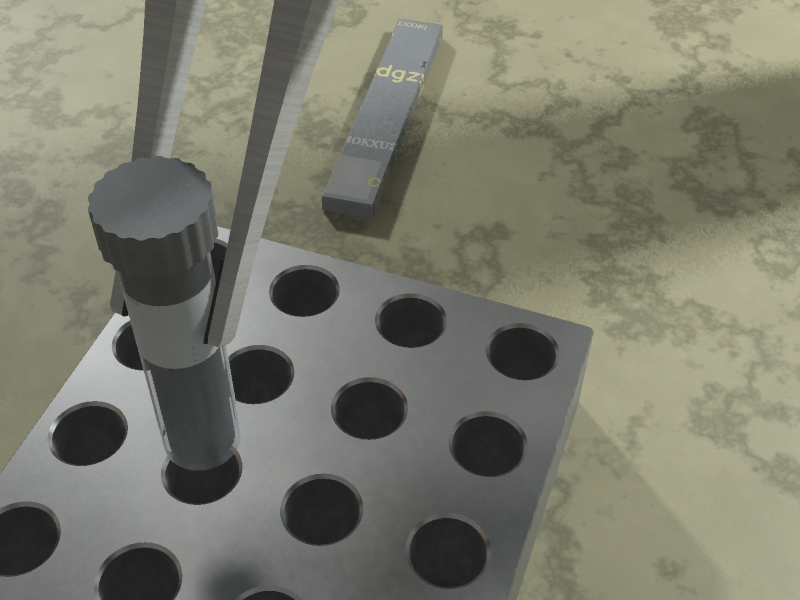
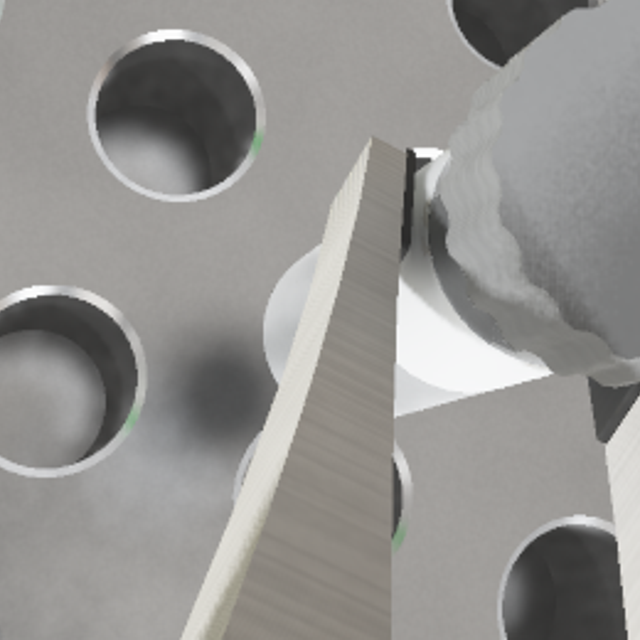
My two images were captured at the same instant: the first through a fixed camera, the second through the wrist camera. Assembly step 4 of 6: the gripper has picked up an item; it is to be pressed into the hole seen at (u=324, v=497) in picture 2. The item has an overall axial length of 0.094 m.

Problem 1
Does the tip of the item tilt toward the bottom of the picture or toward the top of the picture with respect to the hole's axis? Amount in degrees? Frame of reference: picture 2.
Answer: 0 degrees
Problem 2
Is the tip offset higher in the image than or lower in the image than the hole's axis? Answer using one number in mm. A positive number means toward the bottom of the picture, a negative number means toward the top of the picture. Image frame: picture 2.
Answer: -17.8
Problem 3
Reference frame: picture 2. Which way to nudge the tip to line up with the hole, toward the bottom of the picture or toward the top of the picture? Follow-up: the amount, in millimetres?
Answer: down, 17.8 mm
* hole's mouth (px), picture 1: (201, 469)
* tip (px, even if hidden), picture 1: (202, 440)
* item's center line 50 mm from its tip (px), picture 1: (178, 325)
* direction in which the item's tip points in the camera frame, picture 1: [-0.01, 0.67, 0.74]
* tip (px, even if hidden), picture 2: (350, 334)
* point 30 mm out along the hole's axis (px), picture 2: (378, 490)
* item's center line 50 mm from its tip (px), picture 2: (479, 270)
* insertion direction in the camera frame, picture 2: [-0.32, 0.28, 0.91]
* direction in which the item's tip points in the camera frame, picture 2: [-0.32, 0.28, 0.91]
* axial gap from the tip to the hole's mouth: 42.3 mm
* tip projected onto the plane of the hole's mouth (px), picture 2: (279, 369)
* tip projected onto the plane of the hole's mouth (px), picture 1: (219, 517)
